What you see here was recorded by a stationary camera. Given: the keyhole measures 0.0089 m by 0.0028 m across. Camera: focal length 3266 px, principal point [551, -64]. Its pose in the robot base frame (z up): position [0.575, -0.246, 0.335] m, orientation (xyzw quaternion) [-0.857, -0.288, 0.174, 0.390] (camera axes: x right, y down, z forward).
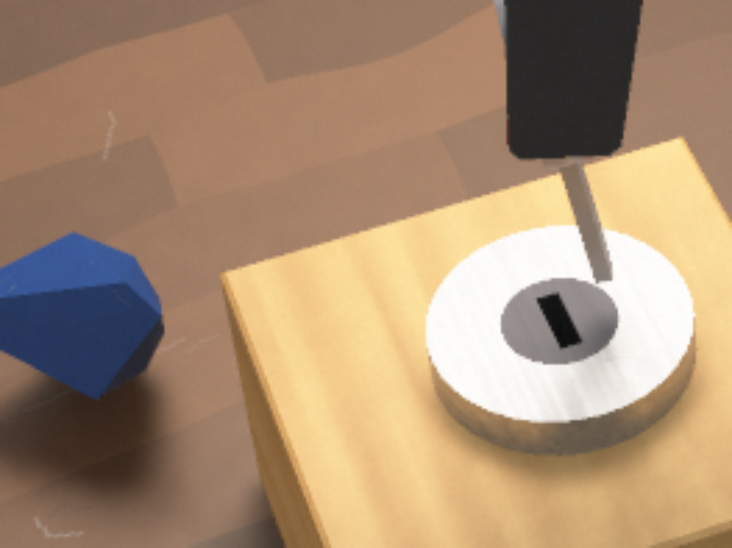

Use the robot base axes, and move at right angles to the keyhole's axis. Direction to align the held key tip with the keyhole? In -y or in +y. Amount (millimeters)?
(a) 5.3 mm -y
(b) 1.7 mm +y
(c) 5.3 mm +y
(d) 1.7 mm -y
a
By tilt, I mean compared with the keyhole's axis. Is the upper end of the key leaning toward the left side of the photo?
Yes
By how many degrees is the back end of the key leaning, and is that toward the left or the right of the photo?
8°, toward the left.
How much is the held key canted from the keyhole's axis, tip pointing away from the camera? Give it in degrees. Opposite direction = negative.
4
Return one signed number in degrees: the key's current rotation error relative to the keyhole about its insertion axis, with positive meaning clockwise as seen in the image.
13
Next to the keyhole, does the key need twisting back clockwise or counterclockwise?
counterclockwise
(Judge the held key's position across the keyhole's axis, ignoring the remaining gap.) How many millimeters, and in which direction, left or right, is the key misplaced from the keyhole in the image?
5.9 mm, right
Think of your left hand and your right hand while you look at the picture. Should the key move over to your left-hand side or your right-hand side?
It should move over to the left-hand side.
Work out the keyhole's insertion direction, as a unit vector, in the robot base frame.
[0.00, 0.00, -1.00]
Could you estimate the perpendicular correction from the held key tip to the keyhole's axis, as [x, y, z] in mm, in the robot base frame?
[-3.1, -5.3, 0.0]
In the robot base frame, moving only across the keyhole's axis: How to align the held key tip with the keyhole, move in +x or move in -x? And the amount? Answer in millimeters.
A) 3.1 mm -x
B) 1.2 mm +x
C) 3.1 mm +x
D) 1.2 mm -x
A
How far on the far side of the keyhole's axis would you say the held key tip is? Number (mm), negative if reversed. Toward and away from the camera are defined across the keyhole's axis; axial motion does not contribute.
1.7
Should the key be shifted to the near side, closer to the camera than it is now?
Yes
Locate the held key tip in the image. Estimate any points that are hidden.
[604, 272]
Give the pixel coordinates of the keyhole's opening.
[559, 320]
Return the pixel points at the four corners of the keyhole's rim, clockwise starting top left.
[536, 299], [558, 292], [583, 342], [560, 349]
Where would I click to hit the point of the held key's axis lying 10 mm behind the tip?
[587, 217]
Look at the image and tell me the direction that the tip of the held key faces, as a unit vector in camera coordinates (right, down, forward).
[0.21, 0.70, 0.68]
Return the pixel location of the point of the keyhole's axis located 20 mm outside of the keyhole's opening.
[546, 199]
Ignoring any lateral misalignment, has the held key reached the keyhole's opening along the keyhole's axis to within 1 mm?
no
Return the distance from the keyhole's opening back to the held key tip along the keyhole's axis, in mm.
5.5
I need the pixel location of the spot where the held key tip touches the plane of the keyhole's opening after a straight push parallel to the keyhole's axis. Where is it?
[607, 305]
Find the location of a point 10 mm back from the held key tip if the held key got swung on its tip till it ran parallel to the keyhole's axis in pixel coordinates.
[599, 211]
